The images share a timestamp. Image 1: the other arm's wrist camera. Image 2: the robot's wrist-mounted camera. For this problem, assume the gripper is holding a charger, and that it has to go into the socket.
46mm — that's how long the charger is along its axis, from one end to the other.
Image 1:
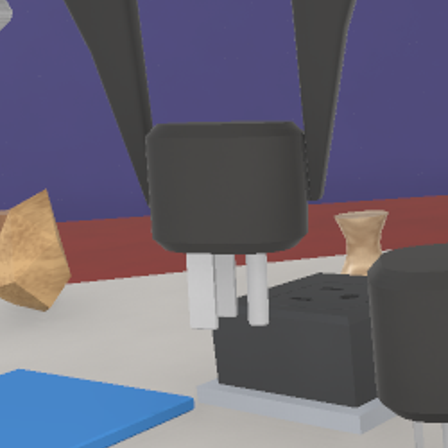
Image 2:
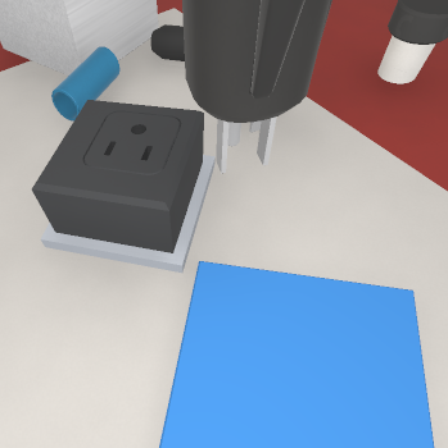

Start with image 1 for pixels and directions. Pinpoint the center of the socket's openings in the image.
[332, 295]

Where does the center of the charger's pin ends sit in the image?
[235, 323]

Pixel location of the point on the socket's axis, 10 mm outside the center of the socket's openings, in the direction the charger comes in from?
[328, 257]

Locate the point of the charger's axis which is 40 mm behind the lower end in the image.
[226, 151]

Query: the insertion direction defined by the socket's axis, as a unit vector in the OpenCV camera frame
[0.08, 0.97, 0.24]

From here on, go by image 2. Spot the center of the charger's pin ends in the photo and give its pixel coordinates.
[236, 153]

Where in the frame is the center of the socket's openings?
[133, 140]

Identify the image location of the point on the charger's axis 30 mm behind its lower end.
[247, 37]

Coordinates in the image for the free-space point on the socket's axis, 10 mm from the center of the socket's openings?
[127, 110]

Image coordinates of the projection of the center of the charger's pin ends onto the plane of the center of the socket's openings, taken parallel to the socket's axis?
[236, 155]

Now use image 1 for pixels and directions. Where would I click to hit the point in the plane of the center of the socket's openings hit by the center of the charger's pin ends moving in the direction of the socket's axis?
[235, 326]

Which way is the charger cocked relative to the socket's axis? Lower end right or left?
Left

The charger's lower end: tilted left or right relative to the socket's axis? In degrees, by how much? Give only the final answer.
Left, 3.6 degrees

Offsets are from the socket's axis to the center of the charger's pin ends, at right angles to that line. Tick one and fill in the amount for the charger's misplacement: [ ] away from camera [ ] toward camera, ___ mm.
Toward camera, 24.4 mm

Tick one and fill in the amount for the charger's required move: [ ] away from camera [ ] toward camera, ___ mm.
Away from camera, 24.4 mm

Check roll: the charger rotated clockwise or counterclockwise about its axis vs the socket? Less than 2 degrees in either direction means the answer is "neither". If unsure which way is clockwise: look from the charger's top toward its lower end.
Counterclockwise

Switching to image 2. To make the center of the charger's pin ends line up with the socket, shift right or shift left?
Left

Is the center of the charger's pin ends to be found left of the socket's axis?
No
